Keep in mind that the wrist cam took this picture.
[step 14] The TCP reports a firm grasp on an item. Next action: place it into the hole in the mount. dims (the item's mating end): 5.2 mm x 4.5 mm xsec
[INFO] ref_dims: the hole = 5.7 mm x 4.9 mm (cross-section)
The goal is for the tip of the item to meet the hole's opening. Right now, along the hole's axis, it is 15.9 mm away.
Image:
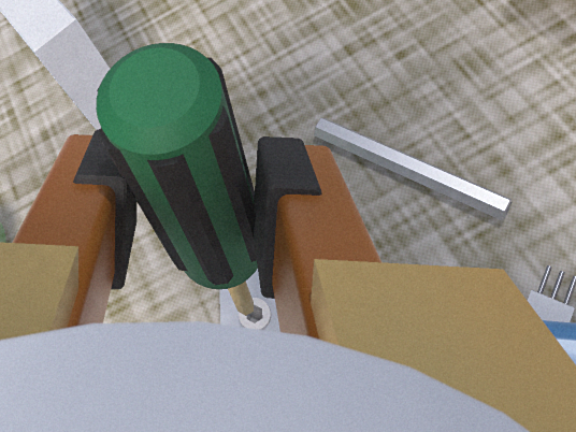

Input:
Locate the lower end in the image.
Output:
(245, 306)
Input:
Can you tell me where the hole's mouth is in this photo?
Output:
(254, 313)
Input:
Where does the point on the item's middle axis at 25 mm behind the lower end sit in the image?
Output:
(234, 279)
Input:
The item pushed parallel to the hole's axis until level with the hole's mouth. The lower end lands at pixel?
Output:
(256, 320)
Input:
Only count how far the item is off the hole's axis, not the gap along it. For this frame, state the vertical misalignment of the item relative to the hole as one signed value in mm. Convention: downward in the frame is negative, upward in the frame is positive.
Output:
-2 mm
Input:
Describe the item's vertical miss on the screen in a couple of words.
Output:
Too far down
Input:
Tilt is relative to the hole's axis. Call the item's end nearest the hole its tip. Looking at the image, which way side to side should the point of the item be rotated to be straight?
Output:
Right
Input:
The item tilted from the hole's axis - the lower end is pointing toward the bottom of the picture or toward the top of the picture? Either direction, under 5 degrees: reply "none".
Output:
none
